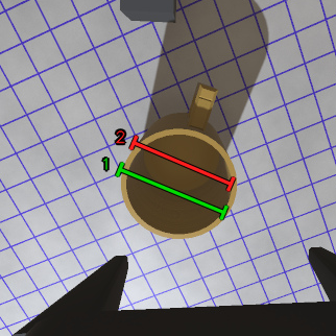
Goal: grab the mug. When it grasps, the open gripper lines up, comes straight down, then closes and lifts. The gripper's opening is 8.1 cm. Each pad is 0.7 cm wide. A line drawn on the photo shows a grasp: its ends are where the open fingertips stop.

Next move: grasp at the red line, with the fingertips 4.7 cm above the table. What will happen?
It's held firmly, and lifts cleanly.
